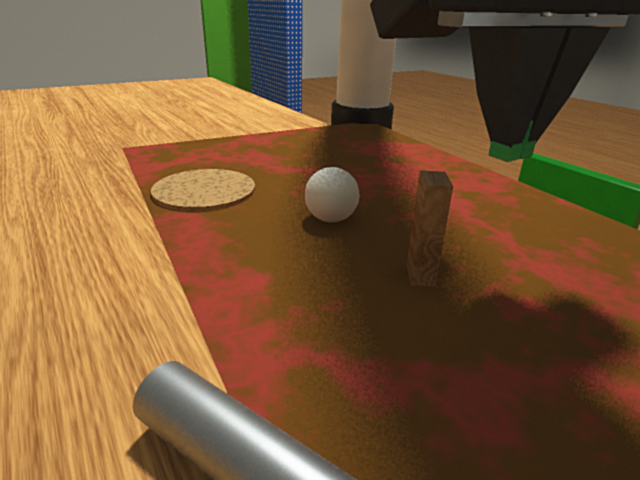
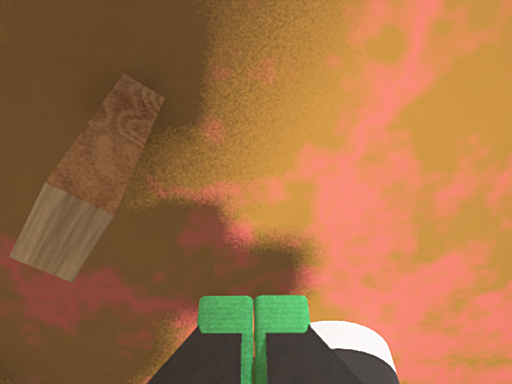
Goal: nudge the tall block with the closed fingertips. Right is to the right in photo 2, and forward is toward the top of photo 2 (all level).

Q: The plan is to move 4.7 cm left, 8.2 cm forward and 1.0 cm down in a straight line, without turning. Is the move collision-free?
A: Yes
